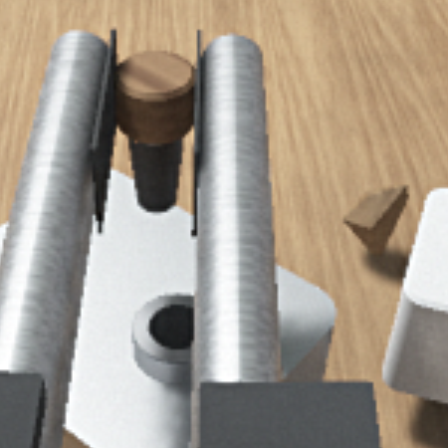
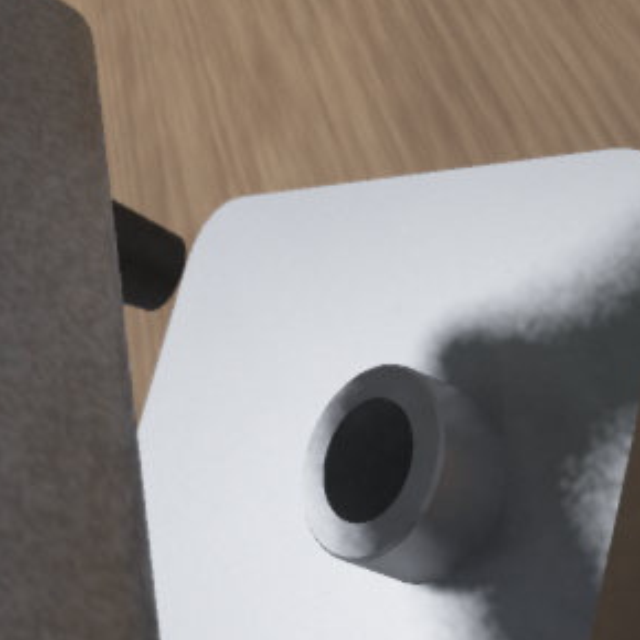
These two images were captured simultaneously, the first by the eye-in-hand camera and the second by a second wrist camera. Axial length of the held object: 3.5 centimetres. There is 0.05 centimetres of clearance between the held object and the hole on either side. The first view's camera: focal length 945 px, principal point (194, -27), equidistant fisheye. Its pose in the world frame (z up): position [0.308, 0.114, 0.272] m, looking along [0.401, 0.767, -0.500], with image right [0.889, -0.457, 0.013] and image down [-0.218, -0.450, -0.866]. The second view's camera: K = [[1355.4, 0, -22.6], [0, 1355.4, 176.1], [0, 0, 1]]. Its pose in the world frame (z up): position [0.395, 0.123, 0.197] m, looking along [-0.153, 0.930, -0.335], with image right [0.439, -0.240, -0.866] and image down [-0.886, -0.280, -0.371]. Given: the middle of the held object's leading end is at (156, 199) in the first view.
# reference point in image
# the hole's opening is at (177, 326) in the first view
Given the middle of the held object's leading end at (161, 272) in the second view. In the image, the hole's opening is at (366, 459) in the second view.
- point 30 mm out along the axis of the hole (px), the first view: (177, 232)
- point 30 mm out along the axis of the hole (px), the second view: (116, 361)
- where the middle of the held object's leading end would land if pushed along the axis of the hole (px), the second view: (294, 328)
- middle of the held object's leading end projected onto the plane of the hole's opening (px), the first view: (157, 255)
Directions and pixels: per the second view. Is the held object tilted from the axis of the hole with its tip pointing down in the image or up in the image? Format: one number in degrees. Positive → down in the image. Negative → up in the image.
0
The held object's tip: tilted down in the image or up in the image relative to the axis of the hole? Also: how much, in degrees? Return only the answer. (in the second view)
0°
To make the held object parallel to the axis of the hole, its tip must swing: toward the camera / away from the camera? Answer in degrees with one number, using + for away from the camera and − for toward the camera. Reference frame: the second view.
0
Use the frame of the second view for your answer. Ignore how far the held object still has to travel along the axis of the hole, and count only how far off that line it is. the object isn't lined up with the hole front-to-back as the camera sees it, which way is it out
back, away from the camera
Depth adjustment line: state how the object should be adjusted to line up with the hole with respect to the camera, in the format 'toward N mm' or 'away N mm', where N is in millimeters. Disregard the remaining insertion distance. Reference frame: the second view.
toward 20 mm
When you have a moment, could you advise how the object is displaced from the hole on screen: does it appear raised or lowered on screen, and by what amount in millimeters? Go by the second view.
Raised, 10 mm
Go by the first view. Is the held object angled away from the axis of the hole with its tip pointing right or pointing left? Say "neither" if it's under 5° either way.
neither
